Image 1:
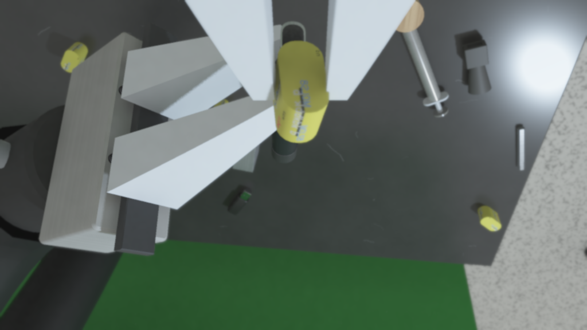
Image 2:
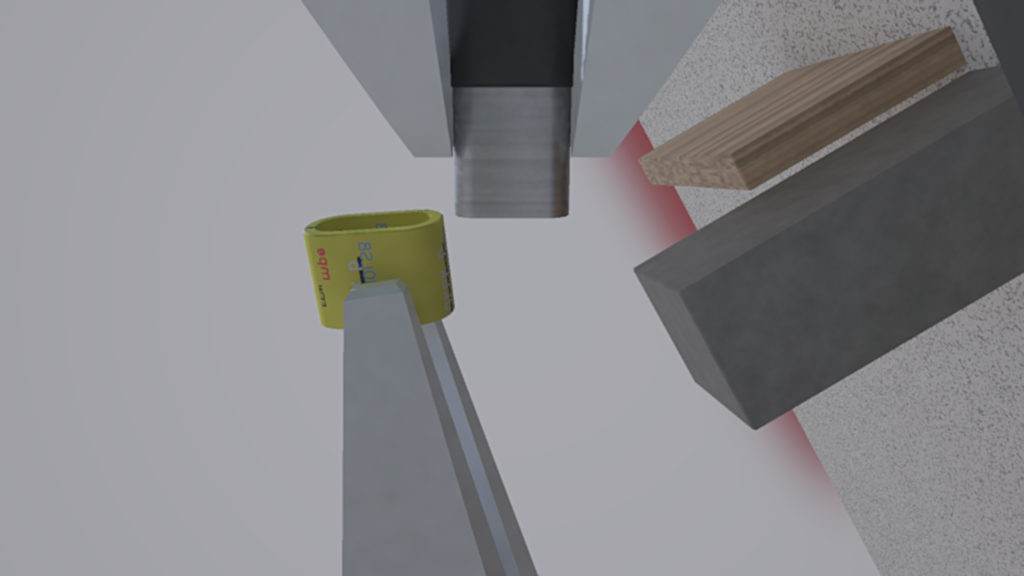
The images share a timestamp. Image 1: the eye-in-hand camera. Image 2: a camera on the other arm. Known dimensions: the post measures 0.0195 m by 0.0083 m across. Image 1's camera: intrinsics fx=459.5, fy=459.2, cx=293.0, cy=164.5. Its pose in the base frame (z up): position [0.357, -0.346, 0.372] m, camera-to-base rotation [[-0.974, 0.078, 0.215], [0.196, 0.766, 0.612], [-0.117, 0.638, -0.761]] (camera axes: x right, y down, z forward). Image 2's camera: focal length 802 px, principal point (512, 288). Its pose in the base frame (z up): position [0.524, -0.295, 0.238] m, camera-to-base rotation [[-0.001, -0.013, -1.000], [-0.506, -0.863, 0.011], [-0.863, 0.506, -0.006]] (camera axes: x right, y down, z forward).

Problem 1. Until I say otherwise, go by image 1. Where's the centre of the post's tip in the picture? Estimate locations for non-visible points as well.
(293, 45)
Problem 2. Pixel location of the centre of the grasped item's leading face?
(294, 108)
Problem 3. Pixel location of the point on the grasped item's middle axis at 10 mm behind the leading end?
(299, 90)
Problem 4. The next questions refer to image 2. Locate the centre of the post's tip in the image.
(511, 213)
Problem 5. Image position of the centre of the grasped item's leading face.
(372, 221)
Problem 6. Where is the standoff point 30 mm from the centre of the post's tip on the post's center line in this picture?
(511, 377)
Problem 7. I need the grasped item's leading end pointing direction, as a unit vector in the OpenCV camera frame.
[-0.09, -0.93, -0.35]
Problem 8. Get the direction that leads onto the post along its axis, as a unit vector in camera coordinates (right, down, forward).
[0.00, -0.96, -0.27]
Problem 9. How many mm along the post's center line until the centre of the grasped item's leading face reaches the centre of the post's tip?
1.4 mm
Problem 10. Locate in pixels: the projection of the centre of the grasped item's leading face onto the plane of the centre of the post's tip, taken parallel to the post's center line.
(372, 213)
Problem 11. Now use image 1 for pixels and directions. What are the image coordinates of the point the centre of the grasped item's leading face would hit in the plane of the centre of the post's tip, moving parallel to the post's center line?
(294, 110)
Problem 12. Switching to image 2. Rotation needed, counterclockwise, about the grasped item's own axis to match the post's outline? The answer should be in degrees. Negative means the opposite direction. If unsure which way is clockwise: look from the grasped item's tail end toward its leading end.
-6
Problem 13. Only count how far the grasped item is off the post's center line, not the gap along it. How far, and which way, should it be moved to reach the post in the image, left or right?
23.8 mm right
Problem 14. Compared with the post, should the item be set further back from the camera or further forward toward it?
Further forward
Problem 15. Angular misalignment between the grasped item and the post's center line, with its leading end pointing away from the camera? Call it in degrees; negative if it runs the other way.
-4
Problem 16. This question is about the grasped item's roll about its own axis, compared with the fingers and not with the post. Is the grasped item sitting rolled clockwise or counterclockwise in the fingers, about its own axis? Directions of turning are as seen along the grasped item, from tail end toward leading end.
counterclockwise
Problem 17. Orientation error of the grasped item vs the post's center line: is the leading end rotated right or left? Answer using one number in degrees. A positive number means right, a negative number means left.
-6
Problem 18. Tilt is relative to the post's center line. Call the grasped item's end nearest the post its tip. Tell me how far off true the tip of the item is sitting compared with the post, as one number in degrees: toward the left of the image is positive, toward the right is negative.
6°
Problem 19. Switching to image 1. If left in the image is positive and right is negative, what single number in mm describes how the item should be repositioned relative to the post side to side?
+2.7 mm
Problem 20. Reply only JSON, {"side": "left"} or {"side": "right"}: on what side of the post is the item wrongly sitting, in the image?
{"side": "right"}
